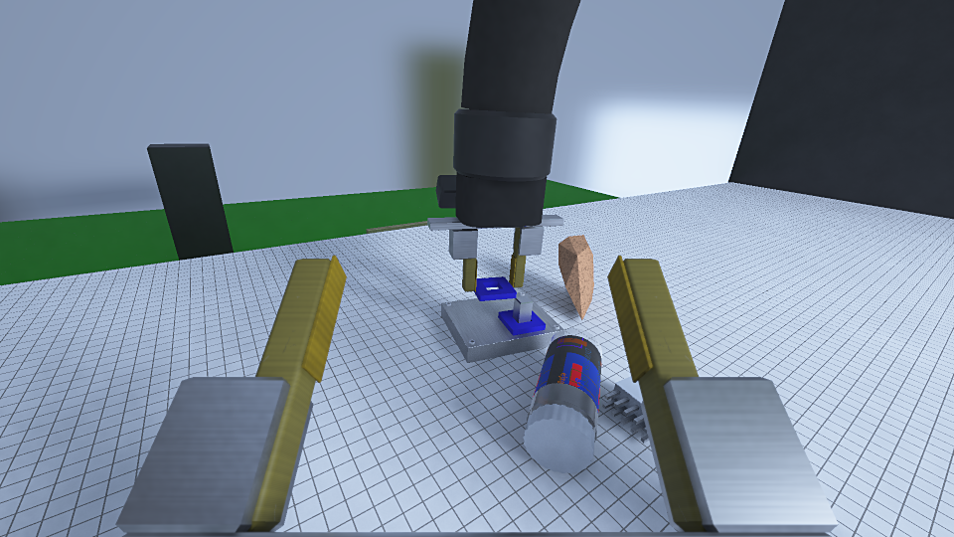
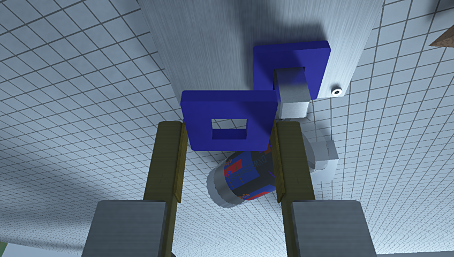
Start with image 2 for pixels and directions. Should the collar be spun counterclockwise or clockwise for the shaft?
Counterclockwise
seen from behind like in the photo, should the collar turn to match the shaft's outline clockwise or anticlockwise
anticlockwise
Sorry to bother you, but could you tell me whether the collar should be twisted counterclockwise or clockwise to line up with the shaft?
Counterclockwise
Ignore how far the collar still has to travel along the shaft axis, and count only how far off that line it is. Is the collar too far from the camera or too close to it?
Too close to the camera, by 10 mm.
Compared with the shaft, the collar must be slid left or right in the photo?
Right
